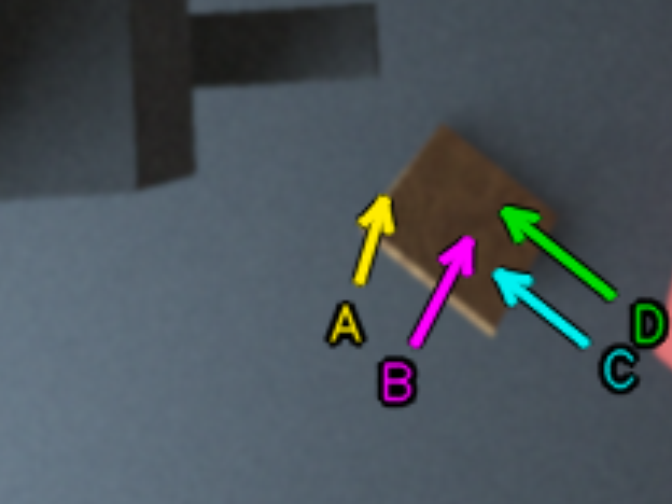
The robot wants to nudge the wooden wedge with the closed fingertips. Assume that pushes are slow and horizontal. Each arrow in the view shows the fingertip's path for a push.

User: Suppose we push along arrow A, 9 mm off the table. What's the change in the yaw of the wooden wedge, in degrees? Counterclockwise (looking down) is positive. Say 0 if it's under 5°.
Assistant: -34
